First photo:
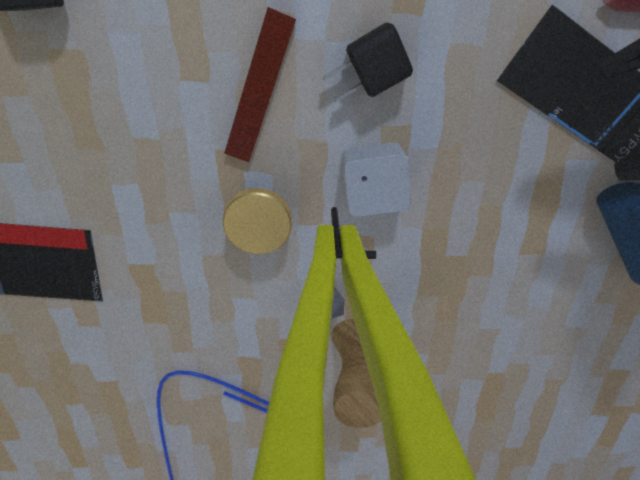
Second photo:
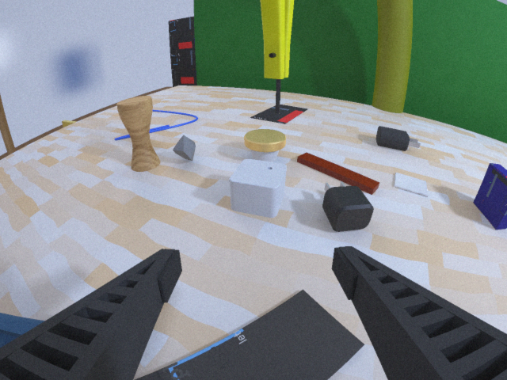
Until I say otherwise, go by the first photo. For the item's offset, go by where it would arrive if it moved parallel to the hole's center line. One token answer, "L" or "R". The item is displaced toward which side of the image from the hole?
L
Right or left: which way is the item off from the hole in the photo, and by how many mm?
Left, 18.4 mm
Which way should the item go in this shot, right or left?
It should go right.
